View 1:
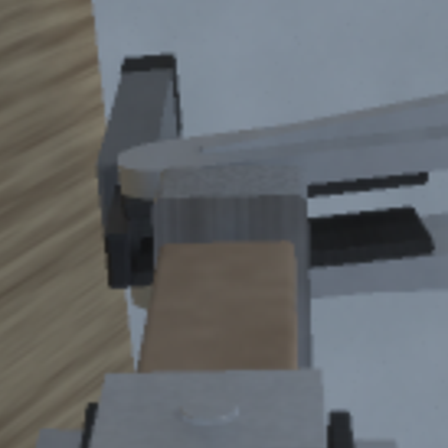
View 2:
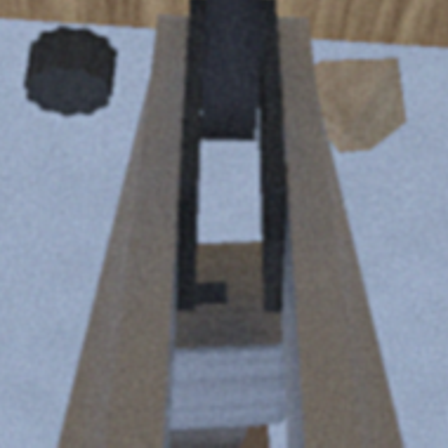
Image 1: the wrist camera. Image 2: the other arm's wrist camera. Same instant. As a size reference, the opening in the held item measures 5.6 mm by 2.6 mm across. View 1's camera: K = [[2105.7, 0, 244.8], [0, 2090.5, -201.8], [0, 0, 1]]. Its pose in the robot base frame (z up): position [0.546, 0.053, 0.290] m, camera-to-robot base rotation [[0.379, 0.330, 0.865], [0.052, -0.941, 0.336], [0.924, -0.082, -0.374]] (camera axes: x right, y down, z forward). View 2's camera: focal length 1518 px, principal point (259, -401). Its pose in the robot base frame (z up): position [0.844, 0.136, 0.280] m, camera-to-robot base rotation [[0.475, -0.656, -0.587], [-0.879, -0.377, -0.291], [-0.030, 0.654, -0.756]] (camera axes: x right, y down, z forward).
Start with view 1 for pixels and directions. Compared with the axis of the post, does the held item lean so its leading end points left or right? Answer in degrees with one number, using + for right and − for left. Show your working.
Leading end at (235, 253)
30 mm back along its center line: (225, 385)
If it were straight, that would be at (231, 380)
The difference has a component of 5.8 px left
At about 13.65 px/mm, that's 5.8 / 13.65 = 0.4 mm
Its back end leans asin(0.4 / 30) = 1° that way, so its leading end points right
Answer: 1
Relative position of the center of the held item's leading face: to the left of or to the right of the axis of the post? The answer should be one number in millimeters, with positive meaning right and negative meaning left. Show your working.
Leading end at (235, 253), post at (117, 263)
Gap along the axis ≈ 8.4 mm
Pushed straight on, it lands at (236, 224)
Its miss has a component of 112.8 px right
Scale that way ≈ 10.93 px/mm
Offset = 112.8 / 10.93 = 10.3 mm
Answer: 10.3
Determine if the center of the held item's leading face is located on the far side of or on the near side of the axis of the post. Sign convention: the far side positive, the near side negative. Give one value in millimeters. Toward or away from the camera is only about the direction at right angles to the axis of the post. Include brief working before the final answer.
View 1: leading end at (235, 253), post at (117, 263)
View 2: leading end at (197, 293), post at (228, 137)
Let g be the gap along the axis, d the offset away from view 1's camera, and s the offset to the right in view 1
s ≈ 10.3 mm
In view 1 it looks -2.8 mm out along the axis: 0.32 g + 0.95 d - 0.08 s = -2.8
In view 2 it looks 13.6 mm out along the axis: 0.77 g - 0.14 d + 0.62 s = 13.6
Solving: g = 8.5 mm, d = -4.9 mm
Answer: -4.9
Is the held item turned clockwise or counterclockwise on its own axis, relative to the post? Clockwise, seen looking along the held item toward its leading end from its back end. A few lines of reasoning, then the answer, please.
Across its leading end, its midline runs from (161, 254) to (309, 251)
Matched to the post, that would run from (162, 259) to (308, 247)
So it's rolled about 4° clockwise
Answer: clockwise
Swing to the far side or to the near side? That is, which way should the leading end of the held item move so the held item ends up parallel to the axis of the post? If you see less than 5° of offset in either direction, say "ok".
ok
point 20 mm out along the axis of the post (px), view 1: (102, 339)
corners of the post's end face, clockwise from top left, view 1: (109, 241), (122, 240), (126, 284), (113, 285)
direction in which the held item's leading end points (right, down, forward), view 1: [0.02, -0.11, 0.99]
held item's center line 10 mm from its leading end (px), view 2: (196, 375)
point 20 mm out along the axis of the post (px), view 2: (223, 299)
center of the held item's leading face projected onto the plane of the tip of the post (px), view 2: (198, 220)
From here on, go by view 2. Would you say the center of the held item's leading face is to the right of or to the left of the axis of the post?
left
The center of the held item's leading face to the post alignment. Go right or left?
right
